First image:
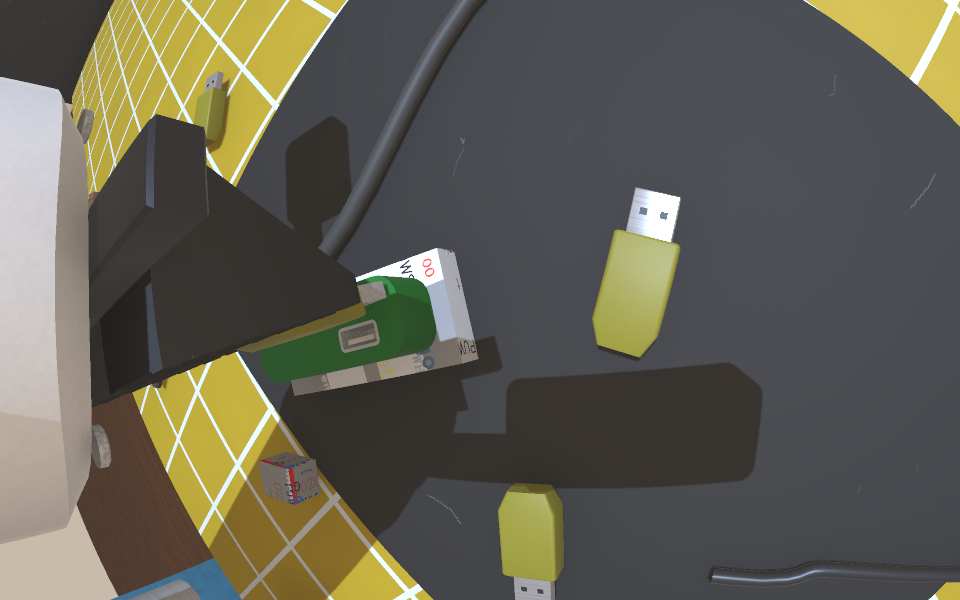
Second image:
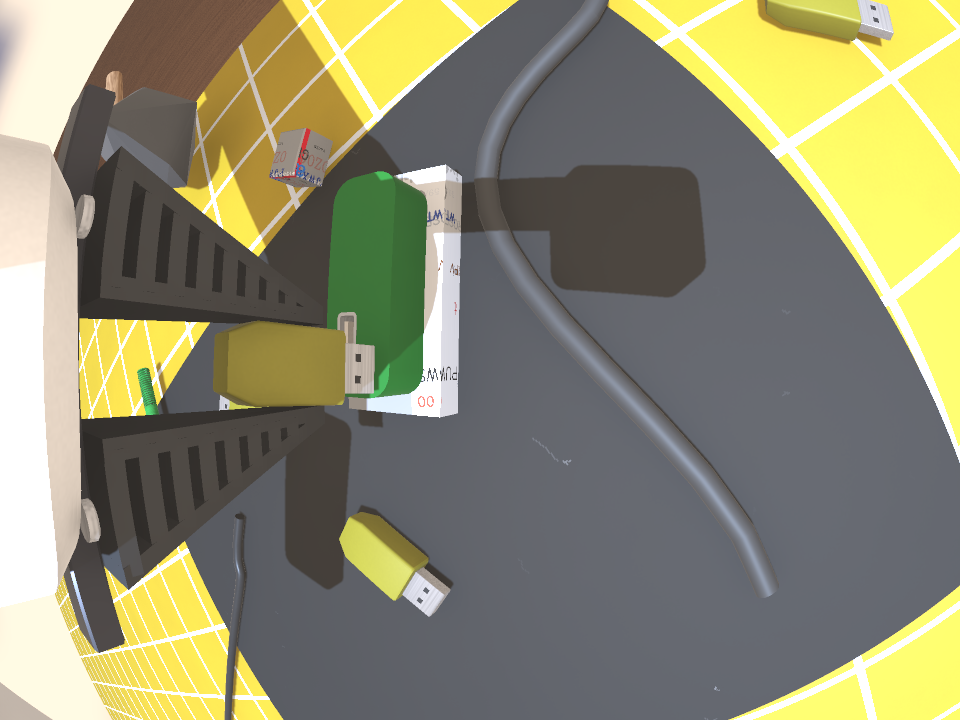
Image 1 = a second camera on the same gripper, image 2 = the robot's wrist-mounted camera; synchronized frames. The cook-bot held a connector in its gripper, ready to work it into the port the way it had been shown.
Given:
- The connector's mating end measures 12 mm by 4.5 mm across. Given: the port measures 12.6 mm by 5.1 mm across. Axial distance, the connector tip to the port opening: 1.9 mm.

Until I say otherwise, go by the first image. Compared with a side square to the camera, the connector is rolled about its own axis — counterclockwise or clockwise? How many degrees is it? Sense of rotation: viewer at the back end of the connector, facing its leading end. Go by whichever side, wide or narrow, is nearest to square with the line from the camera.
counterclockwise, 7 degrees

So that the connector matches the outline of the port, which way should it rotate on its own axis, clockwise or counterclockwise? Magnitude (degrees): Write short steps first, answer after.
Across its leading end, its midline runs from [365, 287] to [371, 303]
Matched to the port, that would run from [366, 287] to [370, 303]
So it's rolled about 2° counterclockwise
Answer: clockwise, 2 degrees

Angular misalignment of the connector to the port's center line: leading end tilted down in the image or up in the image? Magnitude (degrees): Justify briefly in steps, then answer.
Leading end at [368, 295]
10 mm back along its center line: [342, 301]
If it were straight, that would be at [342, 295]
The difference has a component of 6.2 px down in the image
At about 4.09 px/mm, that's 6.2 / 4.09 = 1.5 mm
Its back end leans asin(1.5 / 10) = 9° that way, so its leading end points up in the image
Answer: up, 9 degrees

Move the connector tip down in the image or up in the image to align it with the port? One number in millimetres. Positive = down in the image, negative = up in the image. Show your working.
Leading end at [368, 295], port at [358, 336]
Gap along the axis ≈ 1.9 mm
Pushed straight in, it lands at [372, 295]
Its miss has a component of 40.4 px up in the image
Scale that way ≈ 3.71 px/mm
Offset = 40.4 / 3.71 = 10.9 mm
Answer: 10.9

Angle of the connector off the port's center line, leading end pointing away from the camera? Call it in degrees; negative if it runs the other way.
-1

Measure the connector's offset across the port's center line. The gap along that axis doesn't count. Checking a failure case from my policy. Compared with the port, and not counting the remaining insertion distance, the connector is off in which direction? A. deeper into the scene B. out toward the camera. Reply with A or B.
B

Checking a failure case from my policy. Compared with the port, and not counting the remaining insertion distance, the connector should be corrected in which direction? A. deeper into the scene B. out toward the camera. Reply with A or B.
A

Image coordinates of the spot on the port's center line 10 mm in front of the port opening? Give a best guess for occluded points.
[333, 339]

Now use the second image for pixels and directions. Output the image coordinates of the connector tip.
[368, 369]

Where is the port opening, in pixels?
[346, 338]

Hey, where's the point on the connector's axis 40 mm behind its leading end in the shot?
[225, 362]

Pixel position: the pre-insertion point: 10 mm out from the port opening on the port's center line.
[320, 337]

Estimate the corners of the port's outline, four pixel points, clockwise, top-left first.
[340, 315], [354, 315], [353, 362], [339, 362]

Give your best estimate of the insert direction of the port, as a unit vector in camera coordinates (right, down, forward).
[0.42, 0.00, 0.91]

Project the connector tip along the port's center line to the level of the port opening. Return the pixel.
[373, 369]
